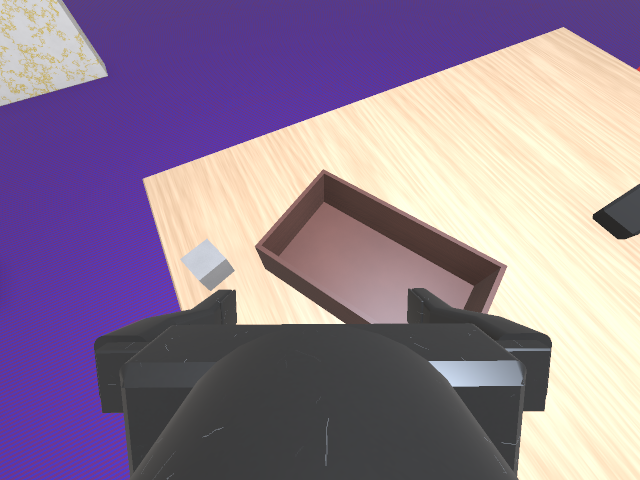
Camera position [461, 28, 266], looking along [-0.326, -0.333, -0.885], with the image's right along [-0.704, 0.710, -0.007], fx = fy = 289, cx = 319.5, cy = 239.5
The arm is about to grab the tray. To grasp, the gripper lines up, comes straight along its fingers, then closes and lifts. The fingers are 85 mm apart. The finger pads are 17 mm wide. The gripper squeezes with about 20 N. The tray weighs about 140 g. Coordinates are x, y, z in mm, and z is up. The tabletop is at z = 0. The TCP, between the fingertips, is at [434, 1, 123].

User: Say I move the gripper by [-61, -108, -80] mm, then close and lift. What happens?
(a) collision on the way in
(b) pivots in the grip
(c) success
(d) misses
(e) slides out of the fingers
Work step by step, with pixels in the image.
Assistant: Open fingertips: [240, 202] and [331, 201]
Their height above the table: 44 mm
Way in: clear.
The fingers overlap it by 12 mm from their tips.
Width at the pads: 17 mm
Once gripped, the pads press on it head-on.
Weight: about 140 g
Center of mass: [372, 270]
The pads can hold that.
Answer: c
